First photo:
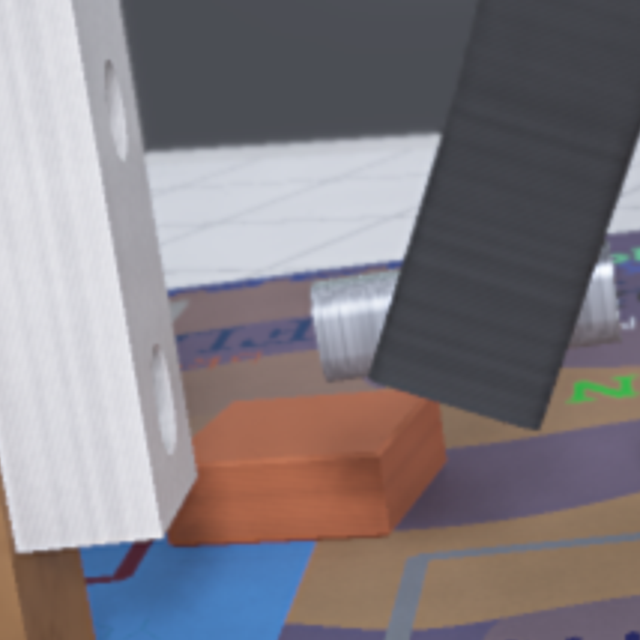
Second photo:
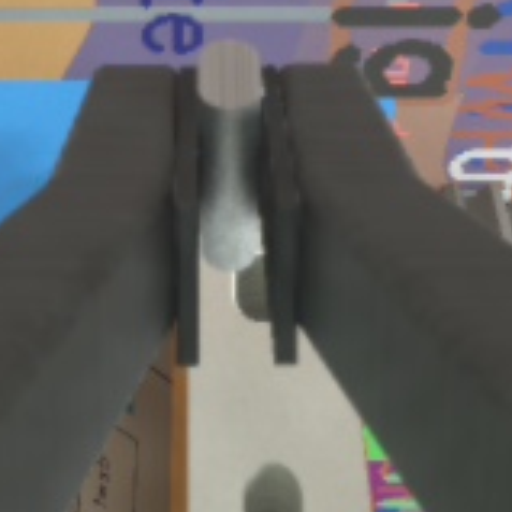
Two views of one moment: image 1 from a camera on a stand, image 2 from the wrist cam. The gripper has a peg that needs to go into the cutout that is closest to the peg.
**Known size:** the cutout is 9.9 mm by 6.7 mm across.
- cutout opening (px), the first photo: (164, 399)
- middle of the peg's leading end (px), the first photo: (320, 332)
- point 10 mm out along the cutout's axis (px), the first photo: (268, 387)
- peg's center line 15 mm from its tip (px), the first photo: (480, 309)
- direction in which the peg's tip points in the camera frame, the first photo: [-0.97, 0.12, 0.21]
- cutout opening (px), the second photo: (261, 285)
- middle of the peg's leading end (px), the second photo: (228, 236)
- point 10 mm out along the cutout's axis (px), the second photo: (264, 236)
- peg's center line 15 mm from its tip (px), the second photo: (228, 152)
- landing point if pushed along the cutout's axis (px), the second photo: (227, 310)
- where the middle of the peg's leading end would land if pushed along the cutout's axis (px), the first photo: (166, 351)
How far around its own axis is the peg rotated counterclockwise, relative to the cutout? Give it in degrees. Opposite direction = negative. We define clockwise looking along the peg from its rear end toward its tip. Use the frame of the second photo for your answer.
0
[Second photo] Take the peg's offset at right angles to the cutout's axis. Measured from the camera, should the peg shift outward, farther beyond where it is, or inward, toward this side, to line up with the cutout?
Outward
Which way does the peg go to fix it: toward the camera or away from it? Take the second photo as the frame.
Away from the camera, 3.8 mm.
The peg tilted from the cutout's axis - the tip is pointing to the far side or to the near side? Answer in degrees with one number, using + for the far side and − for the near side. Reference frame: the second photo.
1
